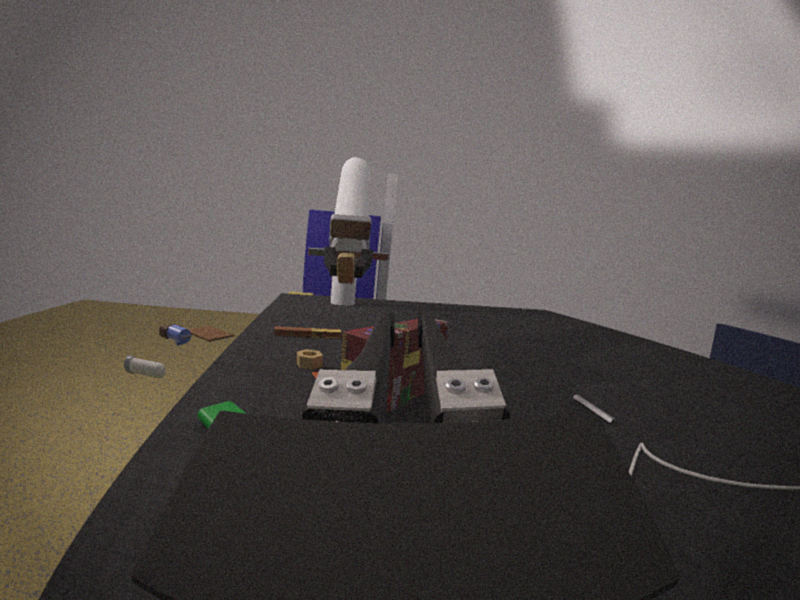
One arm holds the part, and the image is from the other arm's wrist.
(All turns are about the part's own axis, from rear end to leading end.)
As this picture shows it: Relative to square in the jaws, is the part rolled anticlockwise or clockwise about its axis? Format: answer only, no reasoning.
anticlockwise
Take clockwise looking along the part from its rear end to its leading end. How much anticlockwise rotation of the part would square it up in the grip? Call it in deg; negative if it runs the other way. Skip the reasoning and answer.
5
